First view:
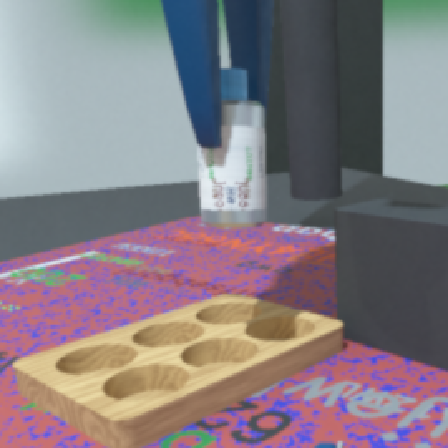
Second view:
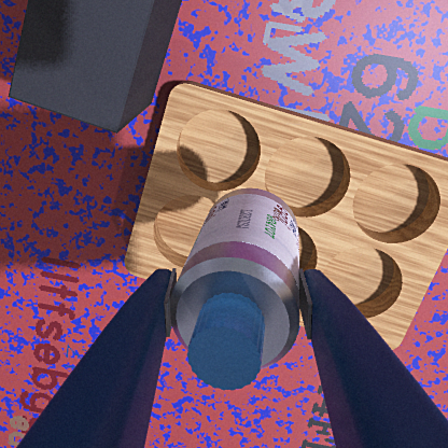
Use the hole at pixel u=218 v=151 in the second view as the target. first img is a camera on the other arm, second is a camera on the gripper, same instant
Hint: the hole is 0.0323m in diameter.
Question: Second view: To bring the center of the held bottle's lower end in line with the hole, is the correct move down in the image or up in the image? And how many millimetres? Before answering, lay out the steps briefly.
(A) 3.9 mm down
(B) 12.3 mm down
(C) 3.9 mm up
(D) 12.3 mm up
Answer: Leading end at (251, 229), hole at (218, 151)
Gap along the axis ≈ 48.8 mm
Pushed straight in, it lands at (247, 182)
Its miss has a component of 30.7 px down in the image
Scale that way ≈ 2.5 px/mm
Offset = 30.7 / 2.5 = 12.3 mm
So: D
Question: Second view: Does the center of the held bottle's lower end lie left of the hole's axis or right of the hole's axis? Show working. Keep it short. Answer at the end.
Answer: Leading end at (251, 229), hole at (218, 151)
Gap along the axis ≈ 48.8 mm
Pushed straight in, it lands at (247, 182)
Its miss has a component of 29.7 px right
Scale that way ≈ 2.6 px/mm
Offset = 29.7 / 2.6 = 11.4 mm
So: right
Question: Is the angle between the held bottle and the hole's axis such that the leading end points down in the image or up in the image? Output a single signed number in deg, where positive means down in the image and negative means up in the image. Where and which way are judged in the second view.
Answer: -1
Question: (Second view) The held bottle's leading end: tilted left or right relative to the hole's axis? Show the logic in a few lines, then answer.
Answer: Leading end at (251, 229)
50 mm back along its center line: (231, 324)
If it were straight, that would be at (259, 323)
The difference has a component of 28.8 px left
At about 5.01 px/mm, that's 28.8 / 5.01 = 5.7 mm
Its rear end leans asin(5.7 / 50) = 7° that way, so its leading end points right
So: right
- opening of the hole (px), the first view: (279, 328)
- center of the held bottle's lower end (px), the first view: (234, 225)
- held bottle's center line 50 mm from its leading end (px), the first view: (230, 100)
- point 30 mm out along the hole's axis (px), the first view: (275, 264)
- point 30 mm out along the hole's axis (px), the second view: (215, 171)
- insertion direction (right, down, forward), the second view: [0.09, -0.29, 0.95]
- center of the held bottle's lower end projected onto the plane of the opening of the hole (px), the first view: (243, 333)
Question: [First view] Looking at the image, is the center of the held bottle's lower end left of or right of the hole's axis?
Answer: left
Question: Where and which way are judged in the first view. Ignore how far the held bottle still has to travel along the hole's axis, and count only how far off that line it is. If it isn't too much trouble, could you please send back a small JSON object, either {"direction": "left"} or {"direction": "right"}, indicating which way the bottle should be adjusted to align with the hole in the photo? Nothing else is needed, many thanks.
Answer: {"direction": "right"}
